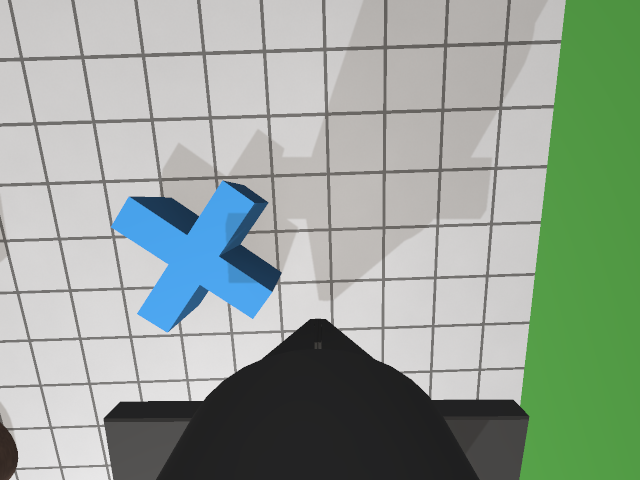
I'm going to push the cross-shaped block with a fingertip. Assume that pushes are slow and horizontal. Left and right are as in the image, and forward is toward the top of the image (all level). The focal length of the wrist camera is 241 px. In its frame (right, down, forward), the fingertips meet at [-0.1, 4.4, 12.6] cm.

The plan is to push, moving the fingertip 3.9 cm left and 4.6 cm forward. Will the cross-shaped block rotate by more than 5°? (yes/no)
yes

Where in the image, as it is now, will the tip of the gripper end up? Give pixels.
[238, 237]
